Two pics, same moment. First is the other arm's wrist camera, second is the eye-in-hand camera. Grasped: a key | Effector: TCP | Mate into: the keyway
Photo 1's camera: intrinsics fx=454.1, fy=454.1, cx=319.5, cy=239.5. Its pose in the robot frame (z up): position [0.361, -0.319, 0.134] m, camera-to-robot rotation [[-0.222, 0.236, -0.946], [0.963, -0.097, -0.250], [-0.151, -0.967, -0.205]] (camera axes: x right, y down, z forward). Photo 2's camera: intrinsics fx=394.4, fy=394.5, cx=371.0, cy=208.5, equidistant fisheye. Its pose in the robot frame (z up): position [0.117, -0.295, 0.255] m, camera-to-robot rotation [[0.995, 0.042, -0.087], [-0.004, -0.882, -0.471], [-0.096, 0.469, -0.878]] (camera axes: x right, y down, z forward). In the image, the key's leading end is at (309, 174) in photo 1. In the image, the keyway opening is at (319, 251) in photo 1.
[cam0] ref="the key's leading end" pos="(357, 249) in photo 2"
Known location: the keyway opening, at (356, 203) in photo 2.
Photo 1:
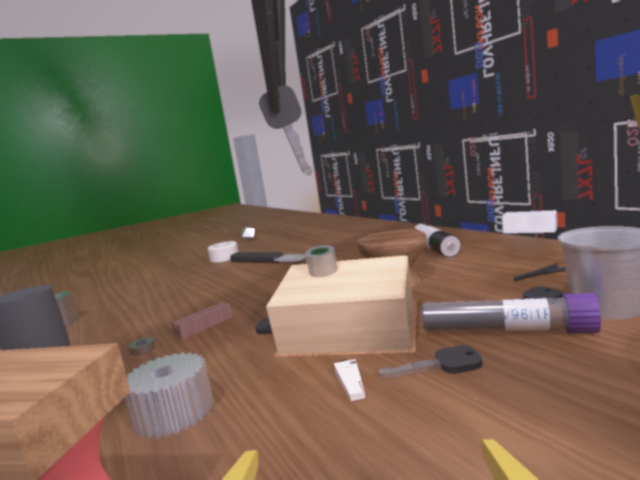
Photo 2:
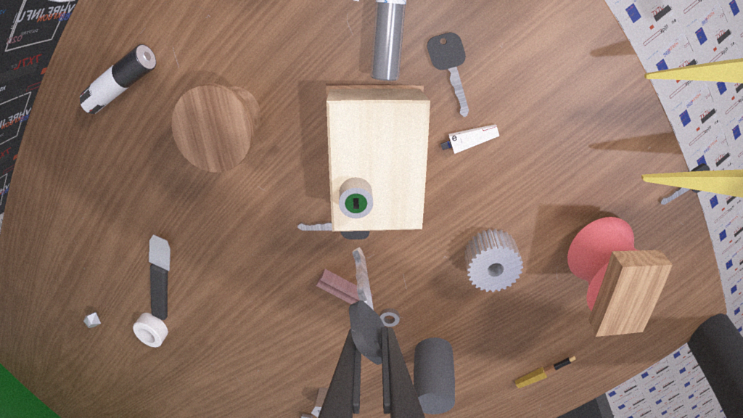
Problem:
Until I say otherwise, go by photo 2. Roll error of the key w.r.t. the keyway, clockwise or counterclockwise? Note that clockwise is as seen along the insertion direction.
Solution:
counterclockwise
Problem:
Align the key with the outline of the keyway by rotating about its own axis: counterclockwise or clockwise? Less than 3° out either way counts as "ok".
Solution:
clockwise
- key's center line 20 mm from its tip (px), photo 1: (296, 143)
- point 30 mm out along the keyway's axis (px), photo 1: (310, 206)
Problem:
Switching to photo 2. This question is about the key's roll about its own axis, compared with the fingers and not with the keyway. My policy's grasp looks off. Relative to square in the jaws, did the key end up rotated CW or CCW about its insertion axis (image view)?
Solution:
CCW
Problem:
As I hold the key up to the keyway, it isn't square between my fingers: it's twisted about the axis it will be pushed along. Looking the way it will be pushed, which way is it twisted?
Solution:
Counterclockwise
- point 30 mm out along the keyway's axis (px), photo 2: (356, 232)
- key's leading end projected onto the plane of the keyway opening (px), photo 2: (356, 198)
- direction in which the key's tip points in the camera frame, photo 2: [-0.13, -0.63, 0.76]
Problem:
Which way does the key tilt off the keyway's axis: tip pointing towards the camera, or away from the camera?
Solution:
towards
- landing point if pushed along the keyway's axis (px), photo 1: (324, 250)
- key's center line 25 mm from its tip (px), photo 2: (364, 295)
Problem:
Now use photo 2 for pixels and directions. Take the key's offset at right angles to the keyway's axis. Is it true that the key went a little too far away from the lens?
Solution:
No
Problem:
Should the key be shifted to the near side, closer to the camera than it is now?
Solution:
No
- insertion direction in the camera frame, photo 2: [-0.05, -0.47, 0.88]
